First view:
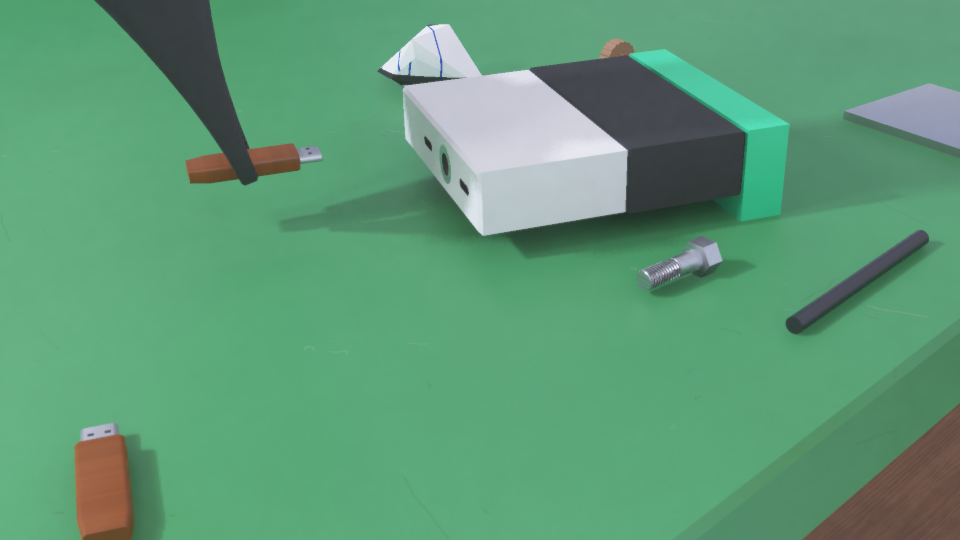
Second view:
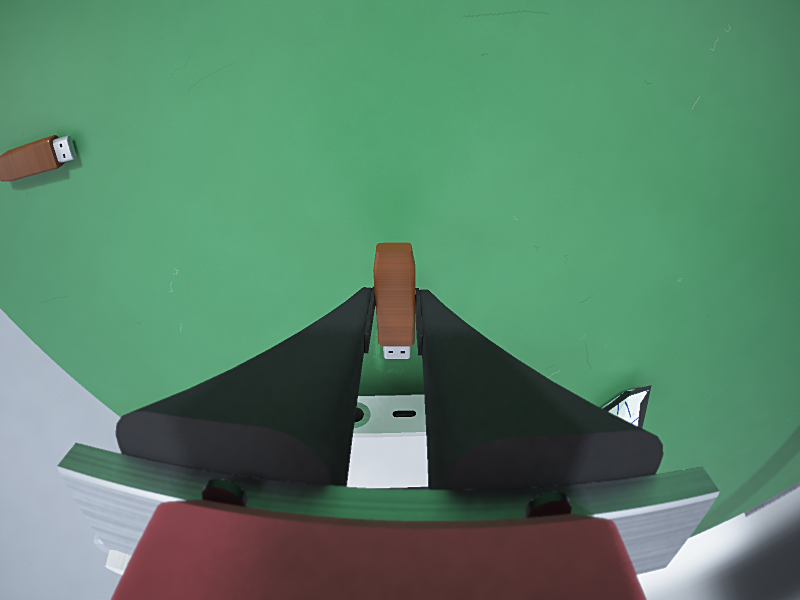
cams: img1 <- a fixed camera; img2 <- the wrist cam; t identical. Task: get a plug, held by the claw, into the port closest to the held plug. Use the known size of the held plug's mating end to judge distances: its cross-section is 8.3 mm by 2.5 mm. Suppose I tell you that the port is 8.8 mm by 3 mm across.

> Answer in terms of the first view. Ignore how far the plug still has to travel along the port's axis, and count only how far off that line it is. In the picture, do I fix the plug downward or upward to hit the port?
Fix it downward in the picture.
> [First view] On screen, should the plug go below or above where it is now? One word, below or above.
below
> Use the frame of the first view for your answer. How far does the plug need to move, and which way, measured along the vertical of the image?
1.7 mm toward the bottom
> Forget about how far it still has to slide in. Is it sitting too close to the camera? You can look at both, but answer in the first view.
Yes
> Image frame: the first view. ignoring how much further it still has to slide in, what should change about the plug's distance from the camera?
make it farther
